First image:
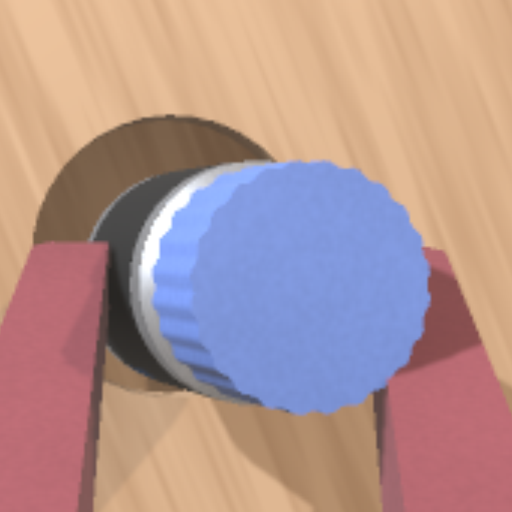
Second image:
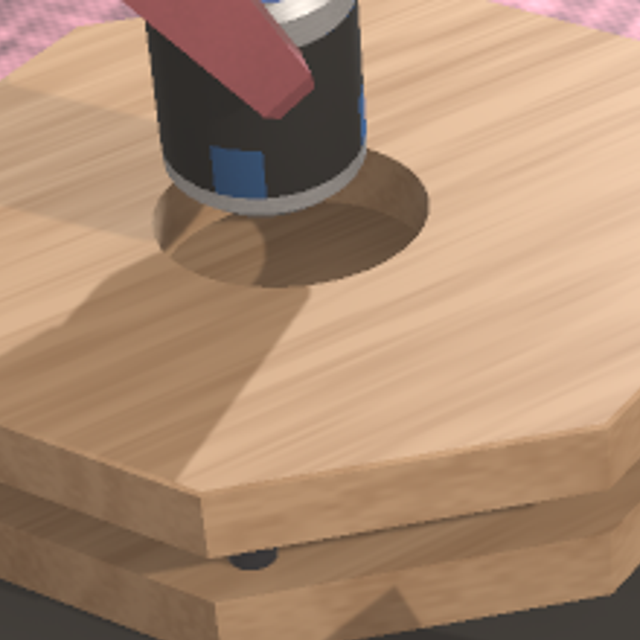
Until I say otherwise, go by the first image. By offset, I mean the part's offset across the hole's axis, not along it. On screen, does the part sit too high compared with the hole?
No

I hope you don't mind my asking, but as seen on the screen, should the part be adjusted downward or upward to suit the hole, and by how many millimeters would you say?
Upward, 2.1 mm

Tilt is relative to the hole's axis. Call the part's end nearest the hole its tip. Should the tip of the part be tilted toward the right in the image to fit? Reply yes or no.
yes

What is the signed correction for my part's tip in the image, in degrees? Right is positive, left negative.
9°
